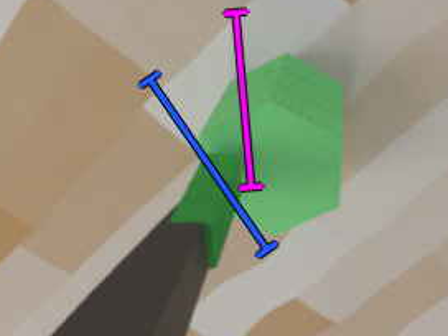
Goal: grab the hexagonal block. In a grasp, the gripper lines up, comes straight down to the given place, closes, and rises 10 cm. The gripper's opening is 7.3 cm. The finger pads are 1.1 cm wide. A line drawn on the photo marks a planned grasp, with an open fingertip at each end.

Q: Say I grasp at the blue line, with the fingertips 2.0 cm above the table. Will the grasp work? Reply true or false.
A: false
